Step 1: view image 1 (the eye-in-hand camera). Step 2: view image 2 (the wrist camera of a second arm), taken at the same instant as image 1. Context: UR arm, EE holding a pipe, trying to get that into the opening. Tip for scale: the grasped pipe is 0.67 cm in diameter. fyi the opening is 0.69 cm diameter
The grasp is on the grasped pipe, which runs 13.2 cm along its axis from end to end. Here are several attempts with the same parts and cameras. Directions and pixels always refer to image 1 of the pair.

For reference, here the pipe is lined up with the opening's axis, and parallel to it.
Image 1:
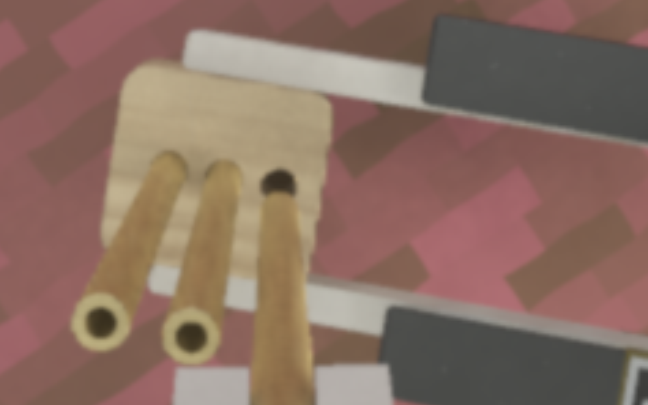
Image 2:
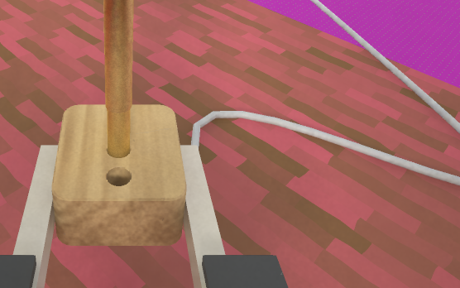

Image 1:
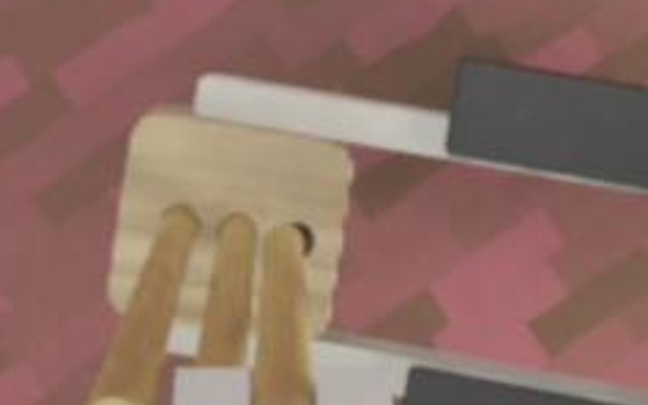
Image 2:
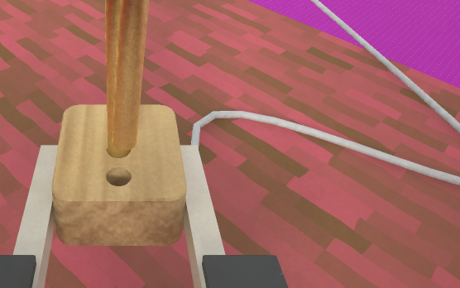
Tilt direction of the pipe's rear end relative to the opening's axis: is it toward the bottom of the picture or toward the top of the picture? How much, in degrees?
Up, 3 deg
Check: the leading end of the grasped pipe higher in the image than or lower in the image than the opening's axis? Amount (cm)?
Higher, 0.19 cm
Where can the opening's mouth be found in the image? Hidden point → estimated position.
(295, 241)
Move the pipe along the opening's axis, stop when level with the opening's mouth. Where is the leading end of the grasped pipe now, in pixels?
(283, 231)

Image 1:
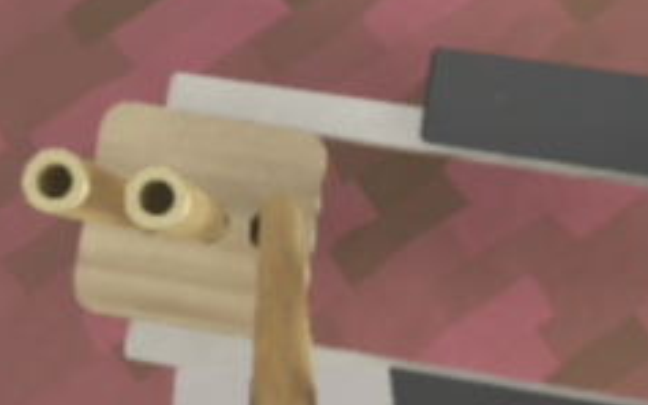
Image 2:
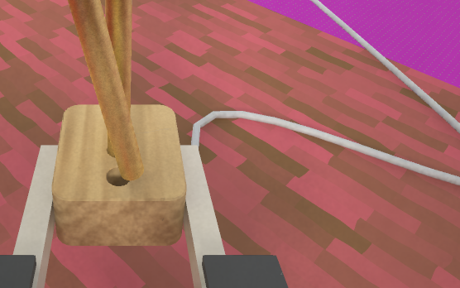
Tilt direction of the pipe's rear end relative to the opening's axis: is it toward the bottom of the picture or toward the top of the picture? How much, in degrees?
Down, 12 deg
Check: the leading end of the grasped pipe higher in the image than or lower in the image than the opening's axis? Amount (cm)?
Higher, 0.34 cm
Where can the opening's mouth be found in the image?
(267, 231)
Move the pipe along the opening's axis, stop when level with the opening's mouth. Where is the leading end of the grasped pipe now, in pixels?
(279, 212)

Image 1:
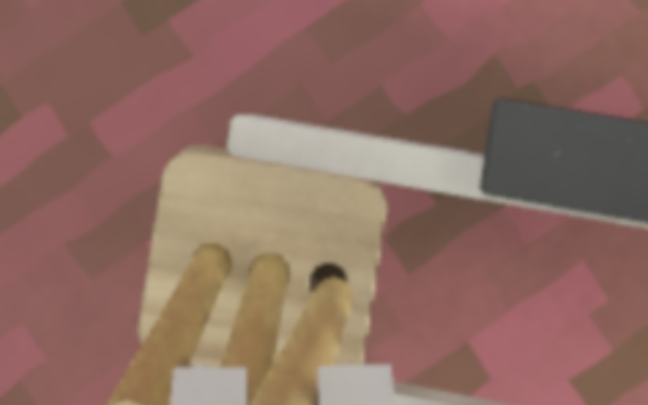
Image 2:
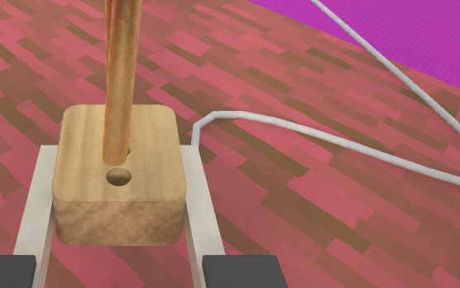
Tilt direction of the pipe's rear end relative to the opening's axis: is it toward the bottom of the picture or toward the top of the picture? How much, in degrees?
Up, 4 deg
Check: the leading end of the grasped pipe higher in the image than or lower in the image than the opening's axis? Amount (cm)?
Lower, 0.13 cm
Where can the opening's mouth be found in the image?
(328, 282)
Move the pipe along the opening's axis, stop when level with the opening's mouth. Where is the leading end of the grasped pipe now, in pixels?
(333, 289)

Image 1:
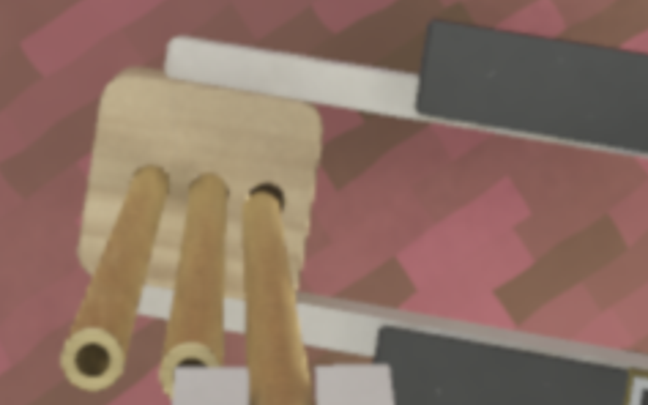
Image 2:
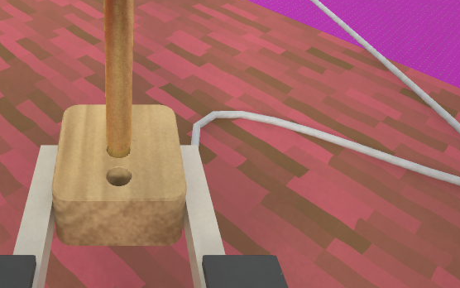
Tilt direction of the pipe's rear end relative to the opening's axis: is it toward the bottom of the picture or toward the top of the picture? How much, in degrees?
0 deg
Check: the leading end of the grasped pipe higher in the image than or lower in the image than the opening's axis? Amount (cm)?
Higher, 0.02 cm
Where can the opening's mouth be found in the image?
(266, 201)
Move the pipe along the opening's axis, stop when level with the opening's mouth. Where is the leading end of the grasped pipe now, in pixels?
(259, 200)

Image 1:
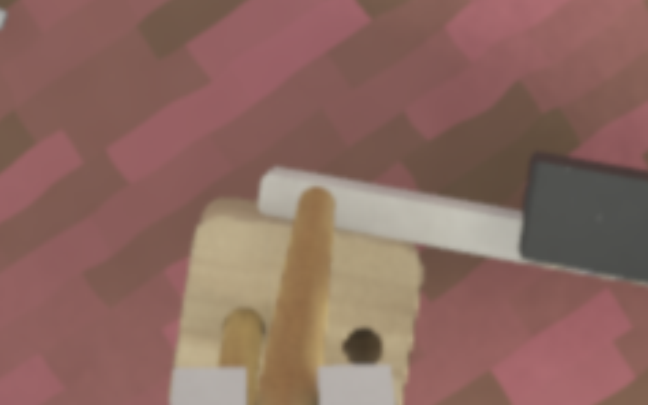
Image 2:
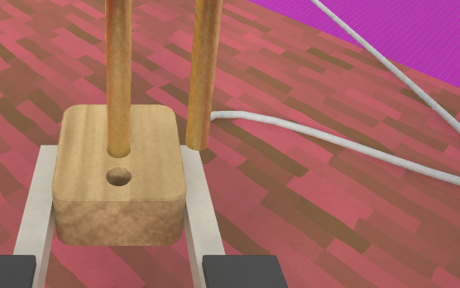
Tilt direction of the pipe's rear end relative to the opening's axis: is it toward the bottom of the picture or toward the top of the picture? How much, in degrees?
0 deg
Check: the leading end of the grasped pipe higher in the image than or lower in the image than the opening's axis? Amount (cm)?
Higher, 2.50 cm
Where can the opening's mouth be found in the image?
(363, 347)
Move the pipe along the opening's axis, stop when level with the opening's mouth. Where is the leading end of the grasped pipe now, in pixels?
(316, 204)
